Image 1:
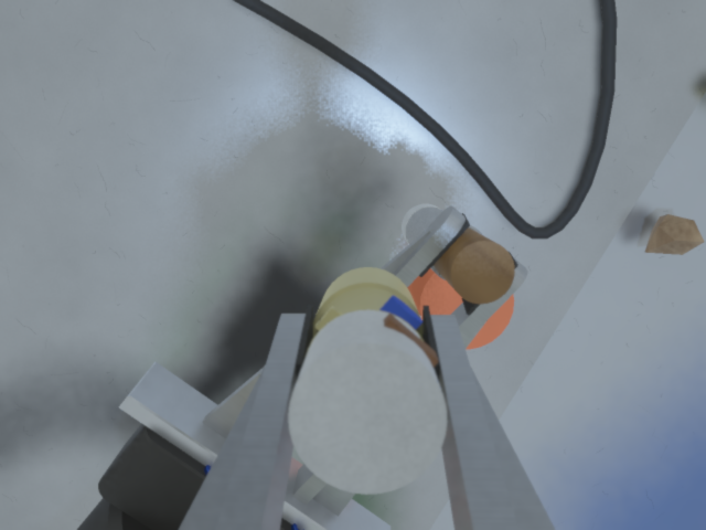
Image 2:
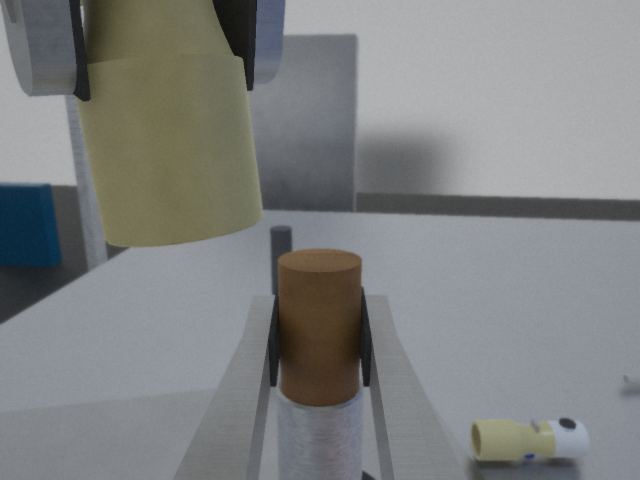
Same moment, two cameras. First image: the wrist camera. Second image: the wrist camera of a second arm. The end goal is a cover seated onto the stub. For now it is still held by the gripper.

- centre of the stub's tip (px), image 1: [482, 272]
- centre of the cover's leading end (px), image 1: [367, 313]
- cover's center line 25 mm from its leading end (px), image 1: [367, 342]
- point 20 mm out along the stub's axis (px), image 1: [507, 292]
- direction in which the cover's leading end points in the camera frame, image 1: [0.03, -0.13, 0.99]
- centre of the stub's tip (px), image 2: [319, 259]
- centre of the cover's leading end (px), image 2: [187, 227]
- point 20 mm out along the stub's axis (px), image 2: [319, 157]
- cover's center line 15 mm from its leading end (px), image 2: [169, 121]
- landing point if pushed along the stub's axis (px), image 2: [192, 305]
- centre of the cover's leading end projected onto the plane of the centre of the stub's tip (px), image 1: [364, 300]

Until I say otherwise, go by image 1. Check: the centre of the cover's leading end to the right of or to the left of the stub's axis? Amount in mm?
30.5 mm left

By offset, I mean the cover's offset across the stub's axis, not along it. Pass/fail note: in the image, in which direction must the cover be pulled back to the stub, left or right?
Right

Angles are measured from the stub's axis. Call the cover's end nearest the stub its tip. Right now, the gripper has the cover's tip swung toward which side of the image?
Right

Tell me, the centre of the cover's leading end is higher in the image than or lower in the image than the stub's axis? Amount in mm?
6.9 mm lower

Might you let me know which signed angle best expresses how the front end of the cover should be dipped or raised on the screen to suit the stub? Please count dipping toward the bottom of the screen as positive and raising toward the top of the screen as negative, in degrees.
-4°

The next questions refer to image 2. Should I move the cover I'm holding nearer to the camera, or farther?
I should move it farther.

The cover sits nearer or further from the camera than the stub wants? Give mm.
Nearer, 22.2 mm.

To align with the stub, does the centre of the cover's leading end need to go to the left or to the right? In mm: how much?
22.0 mm right
